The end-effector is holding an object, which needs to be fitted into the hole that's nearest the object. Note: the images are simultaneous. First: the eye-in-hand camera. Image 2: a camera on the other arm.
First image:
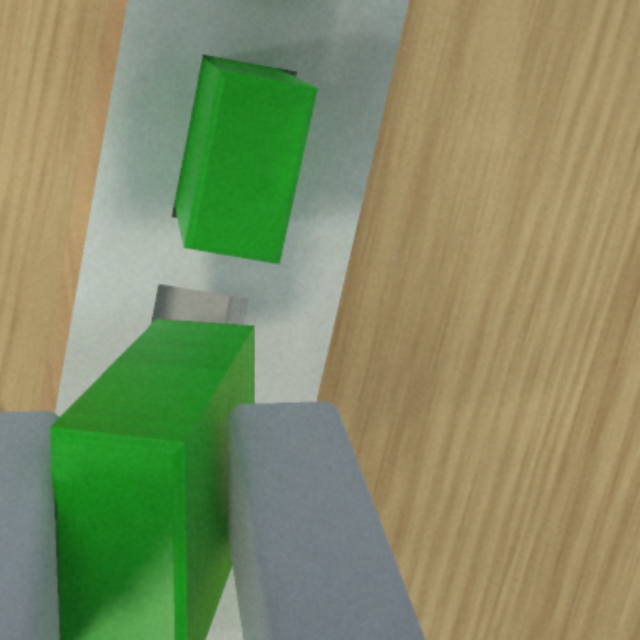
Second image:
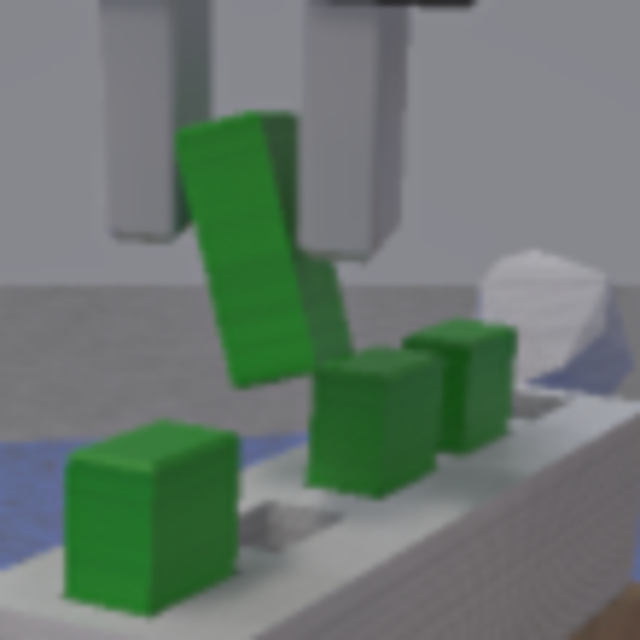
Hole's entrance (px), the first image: (188, 366)
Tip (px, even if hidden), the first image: (207, 407)
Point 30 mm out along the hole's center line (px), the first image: (205, 479)
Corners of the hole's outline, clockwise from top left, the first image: (158, 283), (248, 299), (217, 446), (129, 432)
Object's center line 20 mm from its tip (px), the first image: (161, 485)
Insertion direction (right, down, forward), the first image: [-0.02, -0.18, 0.98]
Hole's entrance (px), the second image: (273, 525)
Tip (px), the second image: (296, 374)
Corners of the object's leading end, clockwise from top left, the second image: (240, 390), (280, 373), (348, 358), (313, 374)
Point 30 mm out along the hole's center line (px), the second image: (285, 304)
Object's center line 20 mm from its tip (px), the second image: (262, 225)
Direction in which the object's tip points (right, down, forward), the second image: [0.22, 0.96, 0.18]
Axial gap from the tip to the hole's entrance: 20 mm
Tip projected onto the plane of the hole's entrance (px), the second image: (288, 519)
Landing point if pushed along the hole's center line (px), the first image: (195, 342)
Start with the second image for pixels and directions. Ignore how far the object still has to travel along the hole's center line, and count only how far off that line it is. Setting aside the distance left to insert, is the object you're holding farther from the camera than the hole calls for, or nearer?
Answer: Farther
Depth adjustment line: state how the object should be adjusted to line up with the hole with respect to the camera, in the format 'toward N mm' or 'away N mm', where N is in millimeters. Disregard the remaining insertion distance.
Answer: toward 3 mm
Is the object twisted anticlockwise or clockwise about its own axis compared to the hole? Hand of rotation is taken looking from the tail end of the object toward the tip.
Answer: Anticlockwise
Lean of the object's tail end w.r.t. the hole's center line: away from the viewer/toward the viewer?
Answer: Away
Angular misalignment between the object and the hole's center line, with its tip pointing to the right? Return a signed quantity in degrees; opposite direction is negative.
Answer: 16
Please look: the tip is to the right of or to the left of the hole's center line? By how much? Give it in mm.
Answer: Right, 2 mm
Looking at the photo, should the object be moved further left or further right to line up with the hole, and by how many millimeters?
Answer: Further left, 2 mm
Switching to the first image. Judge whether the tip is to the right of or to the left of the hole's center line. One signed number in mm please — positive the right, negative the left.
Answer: 2
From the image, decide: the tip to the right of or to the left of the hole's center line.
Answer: Right
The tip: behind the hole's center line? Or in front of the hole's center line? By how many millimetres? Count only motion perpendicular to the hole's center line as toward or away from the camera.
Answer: In front, 3 mm
